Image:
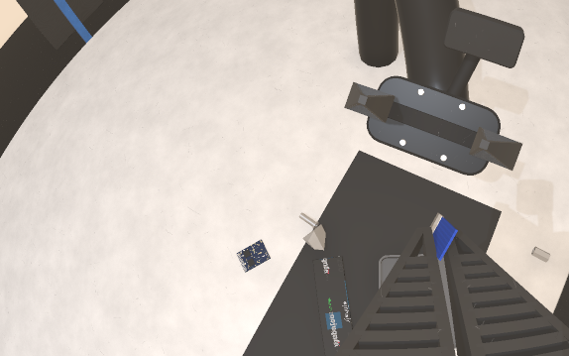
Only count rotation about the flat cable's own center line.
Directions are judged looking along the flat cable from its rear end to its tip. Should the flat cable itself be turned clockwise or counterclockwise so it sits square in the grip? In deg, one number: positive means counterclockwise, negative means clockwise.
30
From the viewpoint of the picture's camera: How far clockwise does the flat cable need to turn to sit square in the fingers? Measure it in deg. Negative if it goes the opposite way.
-30
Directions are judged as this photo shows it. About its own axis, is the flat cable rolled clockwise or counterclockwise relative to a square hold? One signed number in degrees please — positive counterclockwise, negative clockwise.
-30
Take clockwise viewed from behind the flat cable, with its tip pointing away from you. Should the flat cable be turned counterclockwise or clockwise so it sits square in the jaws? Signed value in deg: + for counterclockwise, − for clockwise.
30
